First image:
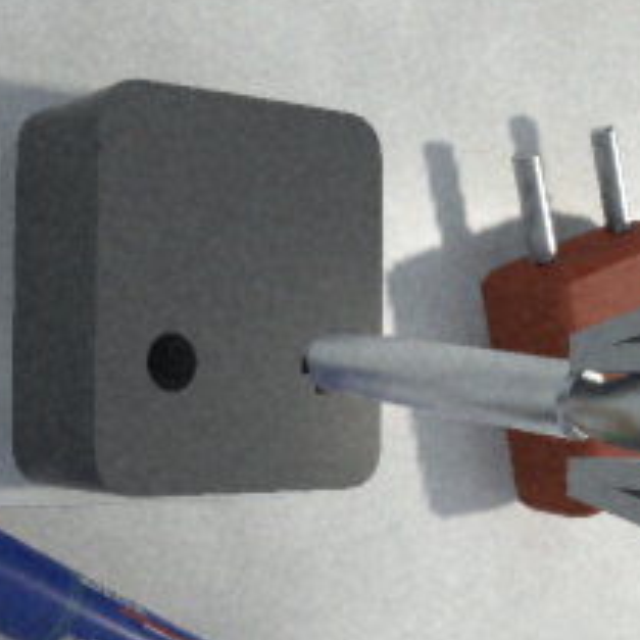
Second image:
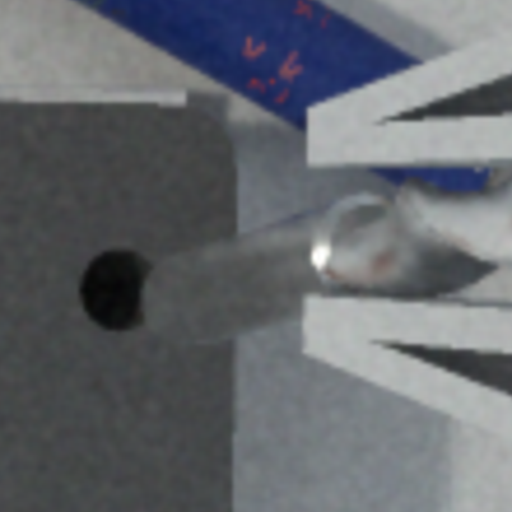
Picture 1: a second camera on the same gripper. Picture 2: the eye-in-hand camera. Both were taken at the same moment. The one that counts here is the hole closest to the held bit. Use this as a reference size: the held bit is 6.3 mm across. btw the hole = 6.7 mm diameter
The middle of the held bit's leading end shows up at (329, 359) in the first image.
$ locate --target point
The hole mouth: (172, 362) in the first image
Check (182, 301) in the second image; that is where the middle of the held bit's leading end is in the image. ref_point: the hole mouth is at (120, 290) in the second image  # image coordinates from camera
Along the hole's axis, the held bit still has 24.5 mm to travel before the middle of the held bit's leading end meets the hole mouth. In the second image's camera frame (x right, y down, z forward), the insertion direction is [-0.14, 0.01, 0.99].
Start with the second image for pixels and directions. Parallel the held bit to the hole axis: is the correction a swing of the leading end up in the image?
yes
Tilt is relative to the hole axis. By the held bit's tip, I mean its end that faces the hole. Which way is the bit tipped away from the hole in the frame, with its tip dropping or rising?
dropping
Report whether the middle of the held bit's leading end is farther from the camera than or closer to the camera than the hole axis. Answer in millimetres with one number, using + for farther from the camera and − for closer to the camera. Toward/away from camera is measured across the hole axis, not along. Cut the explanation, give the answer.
-2.7
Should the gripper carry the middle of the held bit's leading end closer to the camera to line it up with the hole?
no
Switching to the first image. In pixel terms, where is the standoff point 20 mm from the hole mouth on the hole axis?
(280, 359)
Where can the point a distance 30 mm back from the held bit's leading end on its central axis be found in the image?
(555, 397)
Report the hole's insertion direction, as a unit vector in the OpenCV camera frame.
[-0.58, 0.00, 0.81]
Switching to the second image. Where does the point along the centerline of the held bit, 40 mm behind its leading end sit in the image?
(421, 237)
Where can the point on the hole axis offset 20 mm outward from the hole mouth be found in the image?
(198, 299)
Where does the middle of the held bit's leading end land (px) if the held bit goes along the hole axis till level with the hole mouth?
(88, 289)
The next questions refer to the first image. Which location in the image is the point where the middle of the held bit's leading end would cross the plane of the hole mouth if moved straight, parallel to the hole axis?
(191, 363)
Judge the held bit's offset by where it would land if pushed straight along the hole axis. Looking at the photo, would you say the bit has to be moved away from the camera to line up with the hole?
No
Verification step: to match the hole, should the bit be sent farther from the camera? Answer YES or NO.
NO
